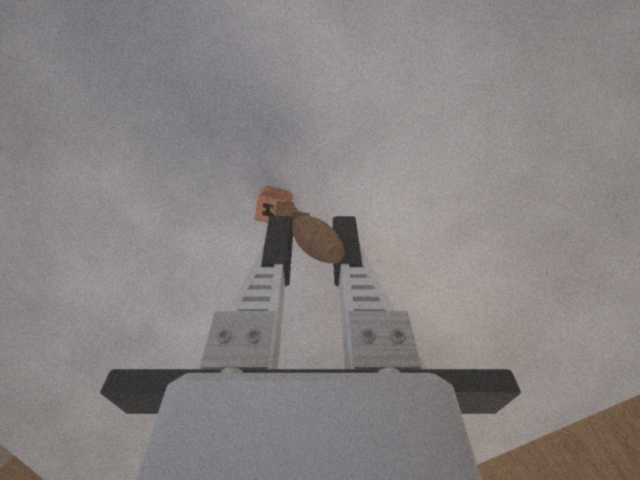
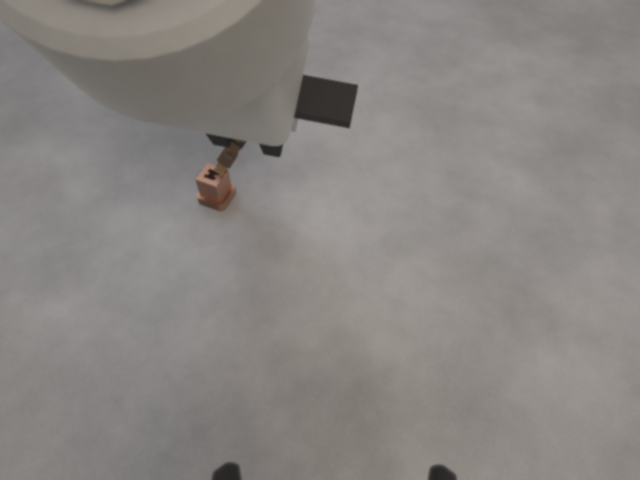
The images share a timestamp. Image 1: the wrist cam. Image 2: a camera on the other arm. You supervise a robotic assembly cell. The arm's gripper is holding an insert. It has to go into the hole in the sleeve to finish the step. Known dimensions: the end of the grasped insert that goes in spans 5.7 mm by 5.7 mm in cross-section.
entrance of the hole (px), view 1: (268, 210)
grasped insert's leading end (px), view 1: (276, 205)
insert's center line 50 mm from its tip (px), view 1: (316, 238)
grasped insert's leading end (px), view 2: (220, 169)
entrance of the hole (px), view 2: (211, 174)
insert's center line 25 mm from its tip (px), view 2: (234, 145)
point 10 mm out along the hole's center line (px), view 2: (208, 161)
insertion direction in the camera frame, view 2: [-0.01, 0.57, 0.82]
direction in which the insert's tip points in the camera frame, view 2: [-0.46, 0.38, 0.80]
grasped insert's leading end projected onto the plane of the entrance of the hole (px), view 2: (220, 171)
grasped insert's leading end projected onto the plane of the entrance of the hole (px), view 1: (276, 205)
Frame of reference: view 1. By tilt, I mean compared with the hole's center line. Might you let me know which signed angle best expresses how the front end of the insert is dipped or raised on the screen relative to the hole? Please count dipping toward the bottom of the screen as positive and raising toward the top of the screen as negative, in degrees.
-3°
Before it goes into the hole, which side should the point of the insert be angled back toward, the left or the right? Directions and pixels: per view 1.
It should be angled back toward the right.
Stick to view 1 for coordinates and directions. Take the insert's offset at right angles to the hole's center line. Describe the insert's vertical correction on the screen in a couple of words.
Move it down
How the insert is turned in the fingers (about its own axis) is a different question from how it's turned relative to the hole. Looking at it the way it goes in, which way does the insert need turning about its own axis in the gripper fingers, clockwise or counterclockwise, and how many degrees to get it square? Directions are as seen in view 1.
10° counterclockwise
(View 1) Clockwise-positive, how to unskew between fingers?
-10°
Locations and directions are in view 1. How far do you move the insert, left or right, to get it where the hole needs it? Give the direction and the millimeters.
4.1 mm left
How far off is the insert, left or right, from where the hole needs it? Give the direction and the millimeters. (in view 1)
4.1 mm right
